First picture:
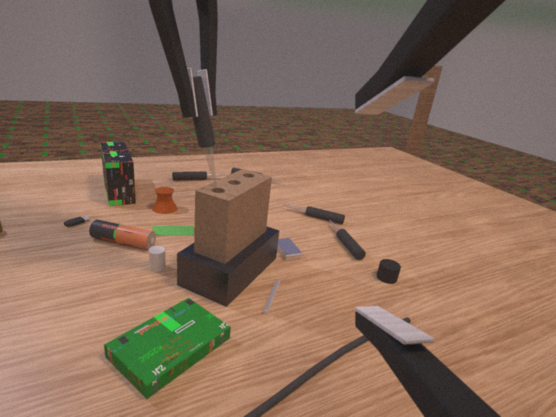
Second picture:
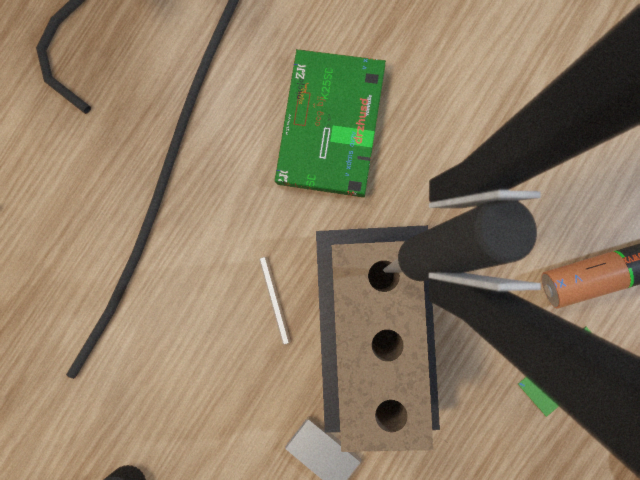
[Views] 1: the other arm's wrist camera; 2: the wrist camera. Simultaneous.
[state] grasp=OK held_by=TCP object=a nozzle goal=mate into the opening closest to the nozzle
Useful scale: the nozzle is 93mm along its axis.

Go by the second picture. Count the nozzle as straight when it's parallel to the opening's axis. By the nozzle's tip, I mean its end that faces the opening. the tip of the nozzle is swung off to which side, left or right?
left
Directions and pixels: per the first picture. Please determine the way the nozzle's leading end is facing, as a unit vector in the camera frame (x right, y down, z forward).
[0.14, 0.92, 0.38]
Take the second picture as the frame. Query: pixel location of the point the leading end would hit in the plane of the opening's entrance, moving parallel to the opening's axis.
[385, 270]
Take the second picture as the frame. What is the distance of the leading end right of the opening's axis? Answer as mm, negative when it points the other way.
0.5
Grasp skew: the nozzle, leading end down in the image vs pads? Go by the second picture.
yes
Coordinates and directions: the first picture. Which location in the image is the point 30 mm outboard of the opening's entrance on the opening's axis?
[219, 158]
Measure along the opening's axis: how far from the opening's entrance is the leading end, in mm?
3.5 mm
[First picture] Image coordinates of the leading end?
[216, 187]
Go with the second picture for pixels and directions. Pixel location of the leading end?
[385, 270]
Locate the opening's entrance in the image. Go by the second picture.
[383, 276]
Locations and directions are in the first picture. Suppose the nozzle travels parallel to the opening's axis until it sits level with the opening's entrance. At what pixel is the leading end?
[216, 190]
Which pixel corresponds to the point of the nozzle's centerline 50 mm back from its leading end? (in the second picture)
[433, 254]
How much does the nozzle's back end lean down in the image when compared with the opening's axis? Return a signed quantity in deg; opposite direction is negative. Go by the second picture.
-5
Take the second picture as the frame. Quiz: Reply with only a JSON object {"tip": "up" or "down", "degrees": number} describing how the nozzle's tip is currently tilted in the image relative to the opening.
{"tip": "down", "degrees": 5}
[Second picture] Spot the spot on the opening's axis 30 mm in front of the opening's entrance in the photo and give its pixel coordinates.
[387, 276]
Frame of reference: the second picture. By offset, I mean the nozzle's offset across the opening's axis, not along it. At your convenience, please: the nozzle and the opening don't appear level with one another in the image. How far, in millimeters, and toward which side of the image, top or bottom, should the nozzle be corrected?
Toward the bottom, 2.3 mm
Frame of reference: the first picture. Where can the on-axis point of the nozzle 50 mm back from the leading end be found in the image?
[204, 131]
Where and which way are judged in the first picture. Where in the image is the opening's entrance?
[218, 190]
